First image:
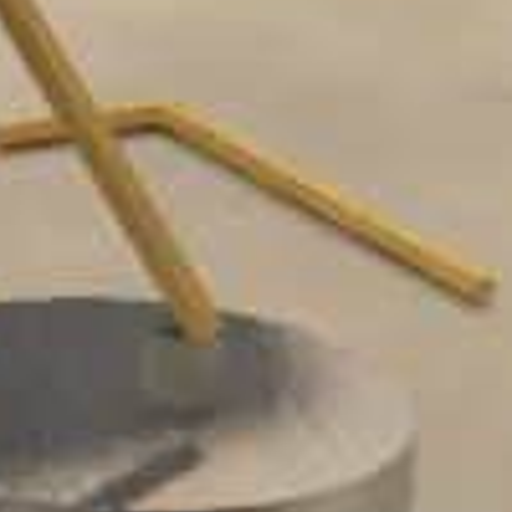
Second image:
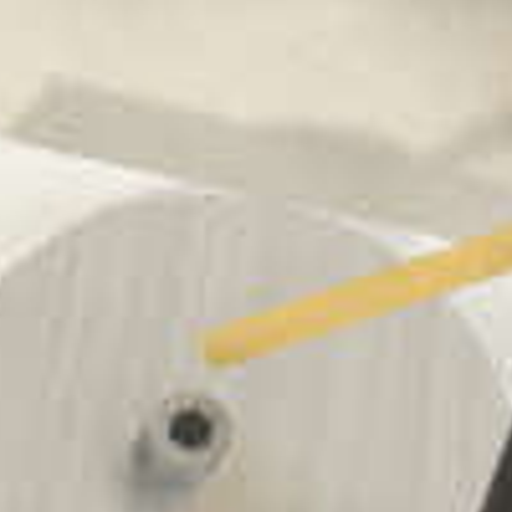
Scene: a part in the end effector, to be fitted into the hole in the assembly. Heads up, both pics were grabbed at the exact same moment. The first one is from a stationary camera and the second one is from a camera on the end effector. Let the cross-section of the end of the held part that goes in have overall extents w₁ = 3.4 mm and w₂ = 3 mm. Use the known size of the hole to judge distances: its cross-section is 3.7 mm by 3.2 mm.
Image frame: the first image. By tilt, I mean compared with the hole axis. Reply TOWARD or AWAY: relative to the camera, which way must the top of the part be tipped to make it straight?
AWAY
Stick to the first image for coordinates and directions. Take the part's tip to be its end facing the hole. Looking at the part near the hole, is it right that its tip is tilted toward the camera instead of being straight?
No
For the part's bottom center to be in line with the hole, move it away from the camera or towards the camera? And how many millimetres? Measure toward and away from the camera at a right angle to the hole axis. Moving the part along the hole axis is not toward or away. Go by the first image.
Away, 5.6 mm
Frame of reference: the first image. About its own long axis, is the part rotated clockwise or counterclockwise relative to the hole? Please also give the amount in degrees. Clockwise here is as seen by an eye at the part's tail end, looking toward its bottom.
Can't tell exactly from this view: probably between 21° clockwise and 8° counterclockwise. I'd look again from closer, or from another side.
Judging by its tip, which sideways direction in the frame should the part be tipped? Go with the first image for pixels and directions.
Left
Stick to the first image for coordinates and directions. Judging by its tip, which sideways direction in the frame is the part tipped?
Right
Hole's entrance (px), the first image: (185, 331)
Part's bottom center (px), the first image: (206, 332)
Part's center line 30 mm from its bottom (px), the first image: (24, 24)
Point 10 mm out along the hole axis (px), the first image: (191, 212)
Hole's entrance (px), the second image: (191, 429)
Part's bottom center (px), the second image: (214, 350)
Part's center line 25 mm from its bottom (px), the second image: (470, 262)
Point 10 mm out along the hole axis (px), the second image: (224, 376)
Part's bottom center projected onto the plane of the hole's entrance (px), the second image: (207, 361)
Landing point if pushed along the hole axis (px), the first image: (204, 357)
